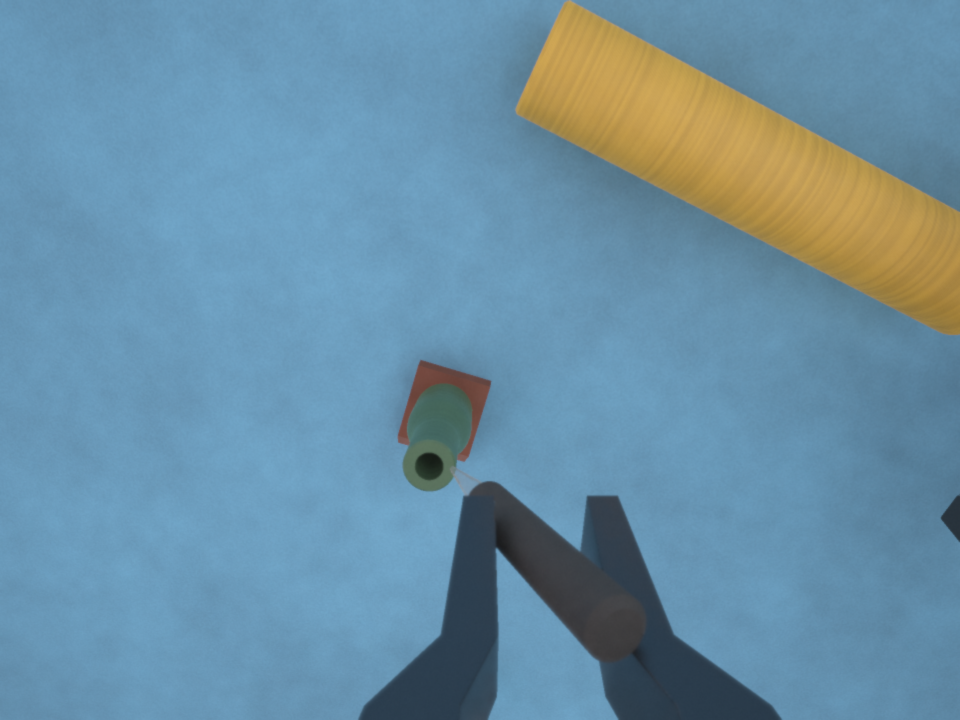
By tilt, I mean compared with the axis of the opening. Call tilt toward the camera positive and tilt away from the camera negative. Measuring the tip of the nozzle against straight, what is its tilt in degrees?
-5°

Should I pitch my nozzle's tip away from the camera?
No.

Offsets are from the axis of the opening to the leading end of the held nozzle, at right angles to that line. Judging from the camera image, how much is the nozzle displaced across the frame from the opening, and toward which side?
4.7 mm toward the right

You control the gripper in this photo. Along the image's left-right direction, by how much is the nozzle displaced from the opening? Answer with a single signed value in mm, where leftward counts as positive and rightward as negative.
-4.7 mm

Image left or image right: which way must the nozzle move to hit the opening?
Image left

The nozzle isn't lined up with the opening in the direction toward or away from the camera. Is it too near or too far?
Too near

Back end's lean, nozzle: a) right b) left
a

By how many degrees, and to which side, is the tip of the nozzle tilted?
19° to the left

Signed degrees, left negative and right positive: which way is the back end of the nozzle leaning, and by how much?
+19°
